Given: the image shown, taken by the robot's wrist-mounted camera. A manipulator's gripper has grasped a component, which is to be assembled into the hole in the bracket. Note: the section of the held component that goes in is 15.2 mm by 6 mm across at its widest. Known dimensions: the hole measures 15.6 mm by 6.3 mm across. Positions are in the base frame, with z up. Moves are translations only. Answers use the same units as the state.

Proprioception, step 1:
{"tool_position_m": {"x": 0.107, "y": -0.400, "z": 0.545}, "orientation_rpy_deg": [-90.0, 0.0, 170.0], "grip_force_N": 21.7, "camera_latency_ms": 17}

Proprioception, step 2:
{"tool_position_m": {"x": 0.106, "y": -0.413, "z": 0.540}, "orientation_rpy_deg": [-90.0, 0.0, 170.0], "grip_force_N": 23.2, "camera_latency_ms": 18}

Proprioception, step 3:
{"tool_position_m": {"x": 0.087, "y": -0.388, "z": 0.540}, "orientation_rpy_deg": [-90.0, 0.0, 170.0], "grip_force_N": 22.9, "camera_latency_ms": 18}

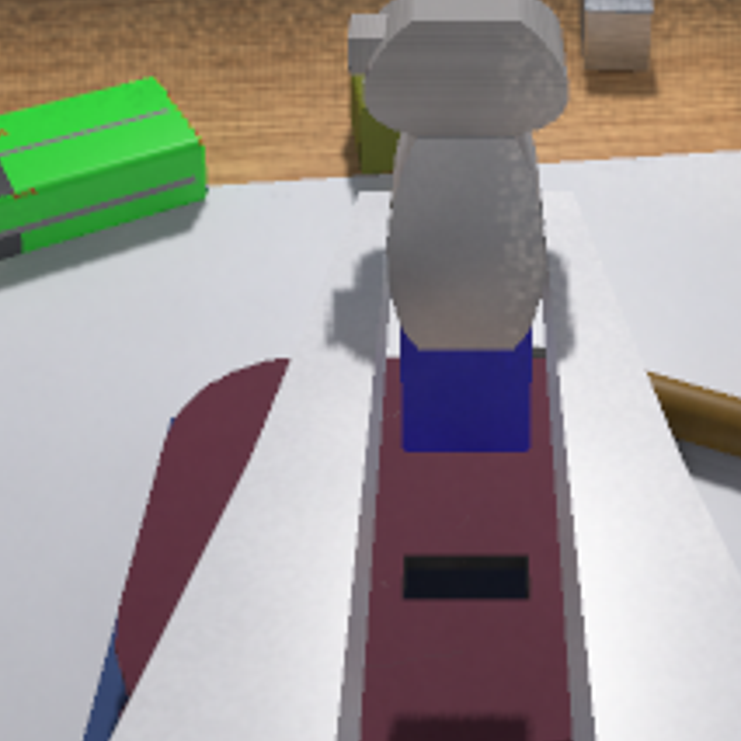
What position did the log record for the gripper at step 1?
{"x": 0.107, "y": -0.400, "z": 0.545}
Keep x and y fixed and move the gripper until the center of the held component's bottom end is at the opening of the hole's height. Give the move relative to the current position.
{"x": 0.000, "y": 0.000, "z": -0.023}
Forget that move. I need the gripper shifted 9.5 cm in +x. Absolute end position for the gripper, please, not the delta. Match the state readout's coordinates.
{"x": 0.182, "y": -0.388, "z": 0.540}
